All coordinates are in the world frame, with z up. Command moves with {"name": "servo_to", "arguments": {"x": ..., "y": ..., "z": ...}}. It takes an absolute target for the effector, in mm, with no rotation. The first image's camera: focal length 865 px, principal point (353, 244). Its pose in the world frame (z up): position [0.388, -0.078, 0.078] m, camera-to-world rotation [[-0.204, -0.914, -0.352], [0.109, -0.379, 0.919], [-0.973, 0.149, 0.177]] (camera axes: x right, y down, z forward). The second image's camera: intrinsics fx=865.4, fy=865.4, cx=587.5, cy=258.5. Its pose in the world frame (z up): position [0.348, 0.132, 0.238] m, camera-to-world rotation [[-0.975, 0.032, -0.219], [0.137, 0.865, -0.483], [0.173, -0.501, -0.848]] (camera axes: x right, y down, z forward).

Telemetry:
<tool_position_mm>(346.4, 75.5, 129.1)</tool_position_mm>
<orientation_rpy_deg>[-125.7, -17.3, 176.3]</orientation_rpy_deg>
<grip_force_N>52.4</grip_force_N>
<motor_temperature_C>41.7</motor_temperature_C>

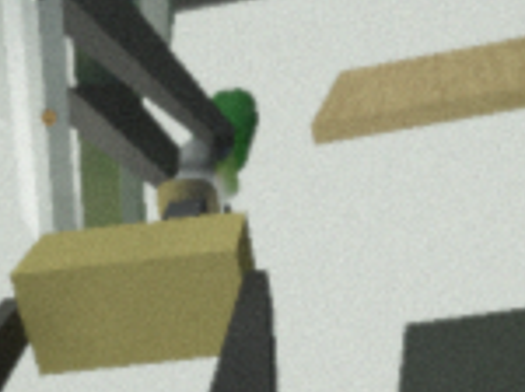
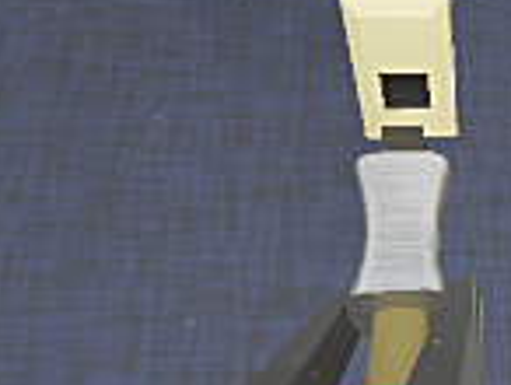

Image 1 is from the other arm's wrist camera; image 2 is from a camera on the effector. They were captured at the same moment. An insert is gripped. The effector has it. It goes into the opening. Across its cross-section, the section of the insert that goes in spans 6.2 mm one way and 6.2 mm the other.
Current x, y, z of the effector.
(346.4, 75.5, 129.1)
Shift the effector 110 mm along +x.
{"name": "servo_to", "arguments": {"x": 456.4, "y": 75.5, "z": 129.1}}
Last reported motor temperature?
41.7 C
